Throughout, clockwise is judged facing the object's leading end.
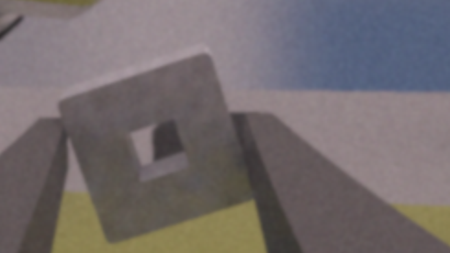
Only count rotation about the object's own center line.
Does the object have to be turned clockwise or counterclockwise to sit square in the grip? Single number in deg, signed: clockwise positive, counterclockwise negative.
-17

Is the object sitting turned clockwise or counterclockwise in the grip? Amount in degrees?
Clockwise, 17 degrees
